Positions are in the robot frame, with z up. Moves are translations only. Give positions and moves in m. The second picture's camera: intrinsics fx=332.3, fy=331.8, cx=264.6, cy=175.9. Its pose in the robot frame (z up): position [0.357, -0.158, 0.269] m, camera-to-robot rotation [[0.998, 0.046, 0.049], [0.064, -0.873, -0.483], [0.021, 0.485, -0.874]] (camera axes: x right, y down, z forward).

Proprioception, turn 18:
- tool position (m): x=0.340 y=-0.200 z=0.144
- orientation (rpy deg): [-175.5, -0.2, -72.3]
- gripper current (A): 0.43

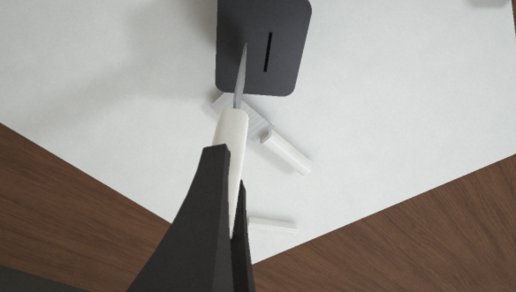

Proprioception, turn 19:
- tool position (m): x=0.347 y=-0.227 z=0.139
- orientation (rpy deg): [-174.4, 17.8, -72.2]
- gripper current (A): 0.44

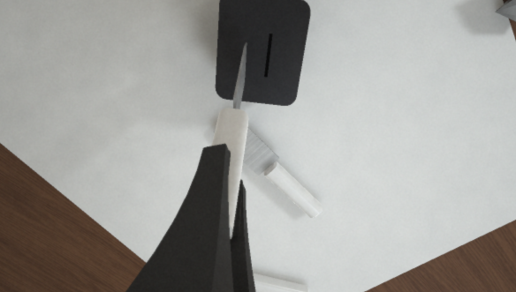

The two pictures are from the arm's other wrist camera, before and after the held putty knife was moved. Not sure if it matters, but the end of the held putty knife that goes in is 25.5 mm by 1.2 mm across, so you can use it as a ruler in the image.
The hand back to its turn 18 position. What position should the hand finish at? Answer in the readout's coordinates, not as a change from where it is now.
x=0.340 y=-0.200 z=0.144

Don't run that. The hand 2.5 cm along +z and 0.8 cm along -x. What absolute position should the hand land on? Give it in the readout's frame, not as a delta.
x=0.339 y=-0.227 z=0.164
